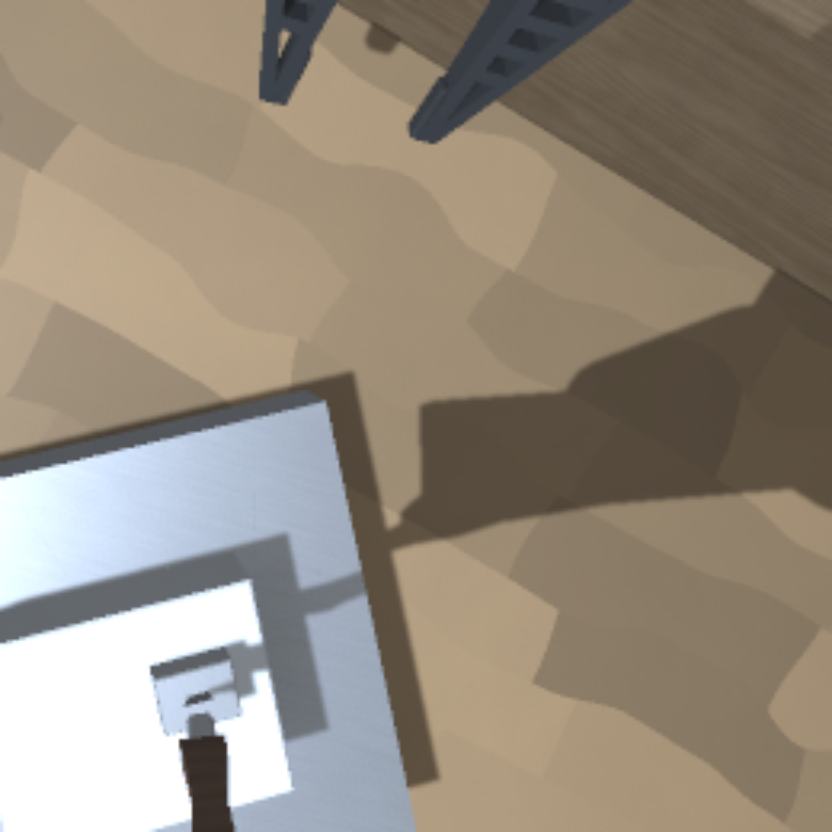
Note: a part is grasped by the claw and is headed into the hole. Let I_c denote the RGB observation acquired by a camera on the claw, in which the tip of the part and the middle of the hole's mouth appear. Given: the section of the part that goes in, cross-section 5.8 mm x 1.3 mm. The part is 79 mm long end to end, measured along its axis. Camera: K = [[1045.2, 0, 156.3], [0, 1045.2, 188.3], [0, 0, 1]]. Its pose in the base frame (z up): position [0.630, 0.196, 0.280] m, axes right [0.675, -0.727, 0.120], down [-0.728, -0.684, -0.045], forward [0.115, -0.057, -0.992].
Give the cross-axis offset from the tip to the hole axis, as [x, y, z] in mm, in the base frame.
[0.8, -0.8, 0.0]

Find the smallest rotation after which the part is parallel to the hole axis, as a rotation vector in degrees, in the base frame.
[3, 5, 0]

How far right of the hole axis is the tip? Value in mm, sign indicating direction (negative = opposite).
-1

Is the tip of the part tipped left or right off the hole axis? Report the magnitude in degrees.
6 degrees right

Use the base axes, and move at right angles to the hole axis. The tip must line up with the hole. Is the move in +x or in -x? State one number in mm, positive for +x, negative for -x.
1

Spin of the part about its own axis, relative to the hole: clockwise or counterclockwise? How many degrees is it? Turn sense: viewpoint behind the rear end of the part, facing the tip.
Can't tell exactly from this view: probably between 29 degrees clockwise and 0 degrees. A closer look or another angle would help.

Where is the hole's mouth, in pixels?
(198, 698)

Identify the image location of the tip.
(199, 716)

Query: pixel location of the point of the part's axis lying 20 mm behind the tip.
(205, 766)

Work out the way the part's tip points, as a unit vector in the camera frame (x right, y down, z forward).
[-0.02, 0.02, 1.00]

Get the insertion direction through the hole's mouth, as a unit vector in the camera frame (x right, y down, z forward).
[-0.12, 0.04, 0.99]

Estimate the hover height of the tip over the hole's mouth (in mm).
8

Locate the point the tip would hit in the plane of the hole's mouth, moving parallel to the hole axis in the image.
(193, 699)

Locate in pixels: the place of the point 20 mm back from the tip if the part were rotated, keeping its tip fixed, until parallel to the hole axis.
(216, 764)
